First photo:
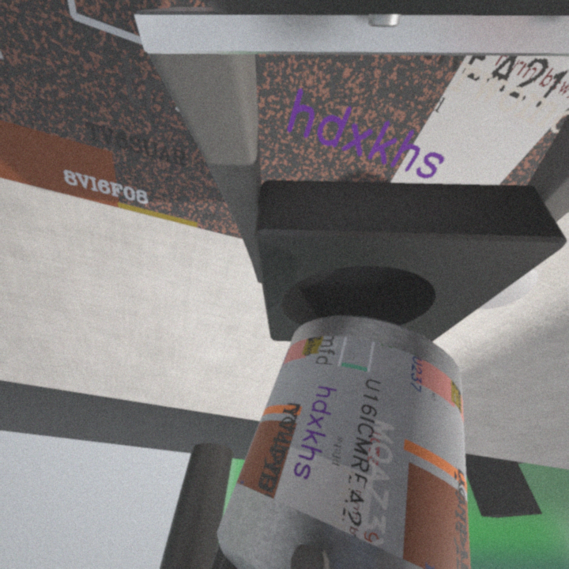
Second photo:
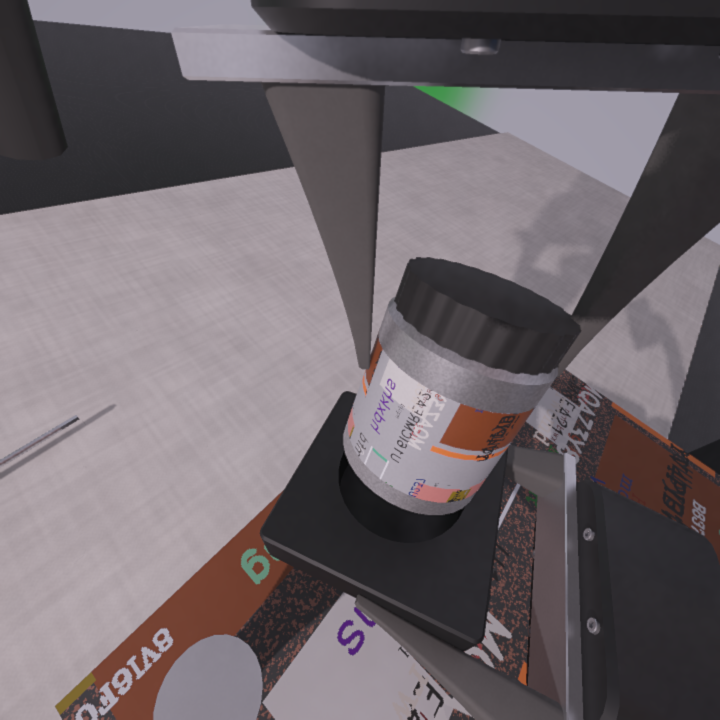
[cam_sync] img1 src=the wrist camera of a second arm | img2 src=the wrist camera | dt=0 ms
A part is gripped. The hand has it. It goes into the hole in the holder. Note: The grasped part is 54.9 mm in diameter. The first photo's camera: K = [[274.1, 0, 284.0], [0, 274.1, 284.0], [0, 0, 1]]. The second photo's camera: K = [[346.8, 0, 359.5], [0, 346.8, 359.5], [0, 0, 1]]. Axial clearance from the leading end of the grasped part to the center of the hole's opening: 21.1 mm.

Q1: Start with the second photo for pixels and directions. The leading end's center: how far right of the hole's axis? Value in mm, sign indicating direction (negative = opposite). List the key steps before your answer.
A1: Leading end at (408, 455), hole at (402, 473)
Gap along the axis ≈ 21.1 mm
Pushed straight in, it lands at (403, 480)
Its miss has a component of 1.9 px right
Scale that way ≈ 2.3 px/mm
Offset = 1.9 / 2.3 = 0.8 mm
So: 0.8

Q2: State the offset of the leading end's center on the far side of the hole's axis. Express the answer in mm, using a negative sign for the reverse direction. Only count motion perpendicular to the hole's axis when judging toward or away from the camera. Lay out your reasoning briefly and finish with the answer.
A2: The second photo: leading end at (408, 455), hole at (402, 473)
The first photo: leading end at (367, 360), hole at (354, 307)
Let g be the gap along the axis, d the offset away from the second photo's camera, and s the offset to the right in the second photo
s ≈ 0.8 mm
In the second photo it looks 7.6 mm out along the axis: 0.48 g + 0.88 d = 7.6
In the first photo it looks 18.8 mm out along the axis: 0.9 g - 0.06 d - 0.43 s = 18.8
Solving: g = 21.1 mm, d = -2.9 mm
So: -2.9

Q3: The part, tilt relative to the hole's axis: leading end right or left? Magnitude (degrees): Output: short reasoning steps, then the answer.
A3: Leading end at (408, 455)
50 mm back along its center line: (461, 349)
If it were straight, that would be at (428, 367)
The difference has a component of 30.5 px right
At about 3.29 px/mm, that's 30.5 / 3.29 = 9.3 mm
Its tail end leans asin(9.3 / 50) = 11° that way, so its leading end points left
So: 11° left

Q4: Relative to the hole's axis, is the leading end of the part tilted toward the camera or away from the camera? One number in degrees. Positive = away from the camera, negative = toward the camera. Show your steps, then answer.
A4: Leading end at (408, 455)
50 mm back along its center line: (461, 349)
If it were straight, that would be at (428, 367)
The difference has a component of 30.3 px away from the camera
At about 2.16 px/mm, that's 30.3 / 2.16 = 14.0 mm
Its tail end leans asin(14.0 / 50) = 16° that way, so its leading end points toward the camera
So: -16

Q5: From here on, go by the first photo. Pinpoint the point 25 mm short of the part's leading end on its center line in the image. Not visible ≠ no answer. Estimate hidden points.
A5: (354, 435)

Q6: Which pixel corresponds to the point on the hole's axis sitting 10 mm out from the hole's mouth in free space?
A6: (356, 331)

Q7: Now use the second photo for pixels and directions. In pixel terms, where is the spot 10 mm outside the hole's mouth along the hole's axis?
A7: (405, 462)

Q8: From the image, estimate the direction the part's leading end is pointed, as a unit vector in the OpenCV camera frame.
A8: [-0.27, 0.82, 0.50]

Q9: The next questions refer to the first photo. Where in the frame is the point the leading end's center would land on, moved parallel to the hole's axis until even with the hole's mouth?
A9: (361, 306)

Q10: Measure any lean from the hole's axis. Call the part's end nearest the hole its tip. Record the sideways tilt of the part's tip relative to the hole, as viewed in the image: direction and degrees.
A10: Right, 15°

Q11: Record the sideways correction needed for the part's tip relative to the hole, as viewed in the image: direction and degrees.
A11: Left, 15°

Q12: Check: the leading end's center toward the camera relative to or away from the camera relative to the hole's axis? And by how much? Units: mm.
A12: 0.4 mm toward

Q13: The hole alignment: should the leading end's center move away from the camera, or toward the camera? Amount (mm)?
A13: 0.4 mm away
